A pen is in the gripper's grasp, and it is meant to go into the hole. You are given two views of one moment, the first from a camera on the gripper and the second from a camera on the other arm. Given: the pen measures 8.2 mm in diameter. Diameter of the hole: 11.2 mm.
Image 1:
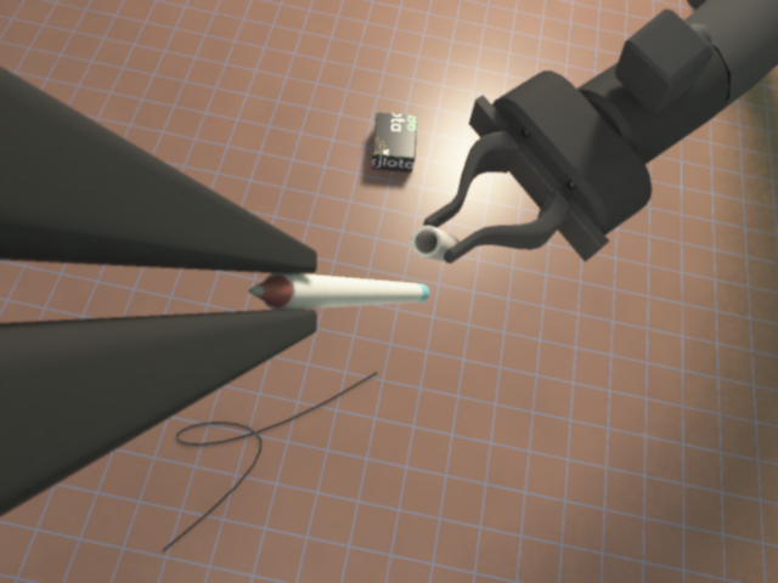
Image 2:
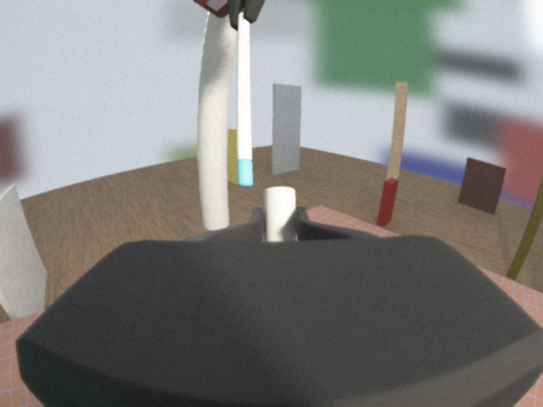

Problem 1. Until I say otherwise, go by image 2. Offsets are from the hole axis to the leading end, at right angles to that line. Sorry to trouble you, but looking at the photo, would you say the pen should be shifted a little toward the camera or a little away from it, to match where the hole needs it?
toward
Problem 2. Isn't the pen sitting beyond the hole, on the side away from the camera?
Yes
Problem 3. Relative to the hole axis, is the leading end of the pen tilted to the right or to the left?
Right
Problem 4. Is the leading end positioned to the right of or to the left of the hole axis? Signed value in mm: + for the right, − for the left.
-17.3
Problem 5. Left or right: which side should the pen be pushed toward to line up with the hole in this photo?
right
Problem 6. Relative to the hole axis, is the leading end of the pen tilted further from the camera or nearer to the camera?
Further
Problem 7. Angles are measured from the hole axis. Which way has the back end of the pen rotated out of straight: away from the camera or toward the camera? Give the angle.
Toward the camera, 3°
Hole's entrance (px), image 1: (426, 241)
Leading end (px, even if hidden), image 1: (421, 293)
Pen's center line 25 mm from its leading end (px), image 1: (407, 293)
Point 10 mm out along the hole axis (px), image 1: (419, 239)
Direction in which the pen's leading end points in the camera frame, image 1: [0.28, 0.01, 0.96]
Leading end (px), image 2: (245, 186)
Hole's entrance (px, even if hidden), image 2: (279, 190)
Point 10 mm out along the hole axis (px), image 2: (278, 170)
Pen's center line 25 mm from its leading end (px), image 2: (244, 143)
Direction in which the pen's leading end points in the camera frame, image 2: [0.05, 0.99, -0.12]
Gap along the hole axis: 6.2 mm
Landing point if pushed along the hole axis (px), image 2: (245, 197)
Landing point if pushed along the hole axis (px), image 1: (424, 293)
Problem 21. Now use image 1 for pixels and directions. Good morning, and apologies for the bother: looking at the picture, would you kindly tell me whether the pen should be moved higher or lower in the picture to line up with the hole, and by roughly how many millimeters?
Higher, by 23.7 mm
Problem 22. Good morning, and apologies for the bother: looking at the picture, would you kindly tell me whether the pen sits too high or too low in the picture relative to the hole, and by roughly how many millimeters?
Too low, by 23.7 mm
